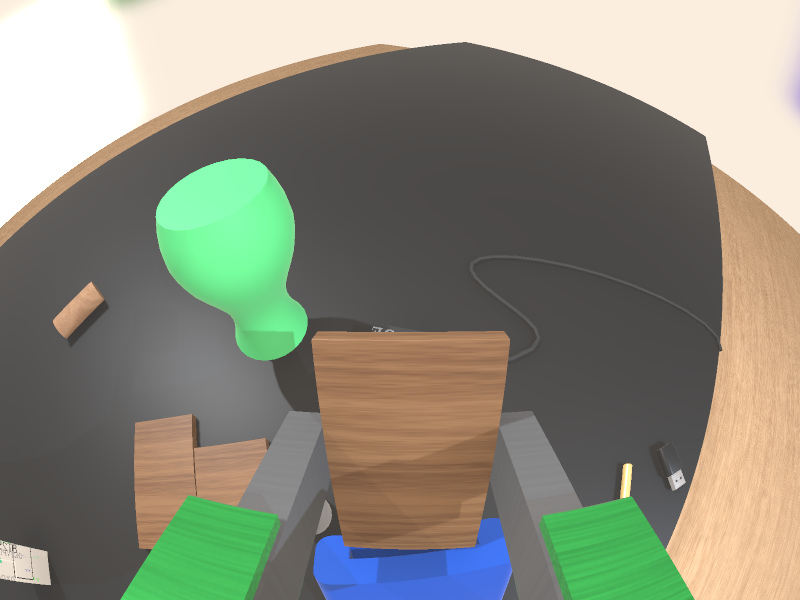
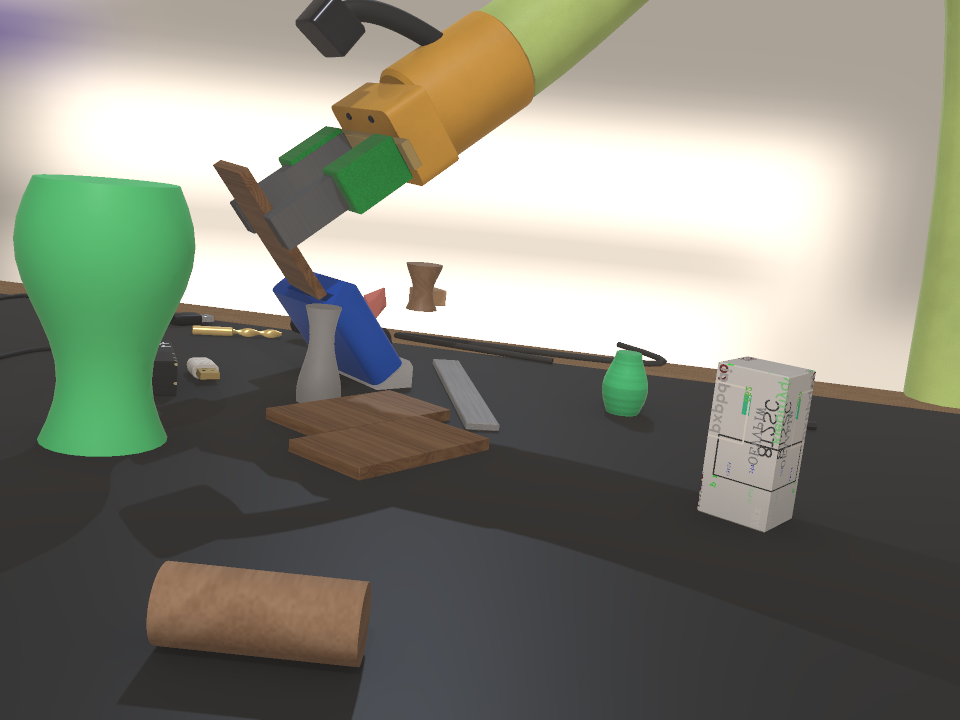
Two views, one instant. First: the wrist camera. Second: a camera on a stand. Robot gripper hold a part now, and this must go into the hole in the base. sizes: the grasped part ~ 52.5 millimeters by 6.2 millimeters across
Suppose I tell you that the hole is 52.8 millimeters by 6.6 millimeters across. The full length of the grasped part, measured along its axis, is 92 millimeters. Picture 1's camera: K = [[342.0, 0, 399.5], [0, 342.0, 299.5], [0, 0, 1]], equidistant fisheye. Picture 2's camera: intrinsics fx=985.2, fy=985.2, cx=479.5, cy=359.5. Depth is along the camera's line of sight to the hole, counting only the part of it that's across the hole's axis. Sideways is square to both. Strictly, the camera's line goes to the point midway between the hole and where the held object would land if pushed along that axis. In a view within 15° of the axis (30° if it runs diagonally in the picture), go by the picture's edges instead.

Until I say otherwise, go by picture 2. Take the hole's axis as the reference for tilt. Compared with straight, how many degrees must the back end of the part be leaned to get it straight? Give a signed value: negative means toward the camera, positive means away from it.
-2°

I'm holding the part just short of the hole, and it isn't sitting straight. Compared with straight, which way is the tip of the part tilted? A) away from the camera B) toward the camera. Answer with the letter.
B

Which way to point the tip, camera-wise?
Away from the camera.

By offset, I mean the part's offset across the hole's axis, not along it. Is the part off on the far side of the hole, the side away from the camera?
No

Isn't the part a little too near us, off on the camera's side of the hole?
Yes

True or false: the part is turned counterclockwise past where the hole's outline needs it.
False
